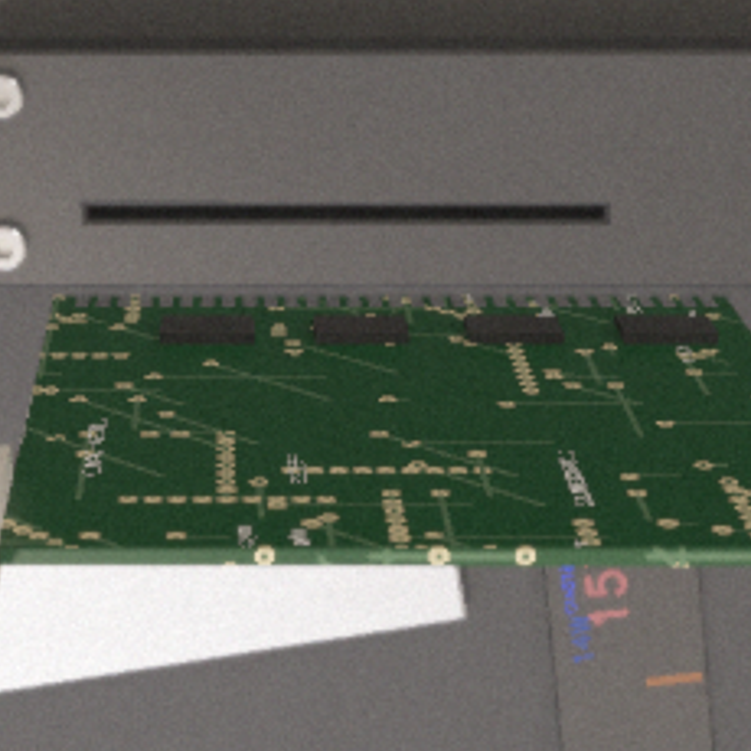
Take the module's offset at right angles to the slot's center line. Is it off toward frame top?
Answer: Yes
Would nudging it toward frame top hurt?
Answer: Yes
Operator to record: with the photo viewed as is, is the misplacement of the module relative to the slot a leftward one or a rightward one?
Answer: Rightward
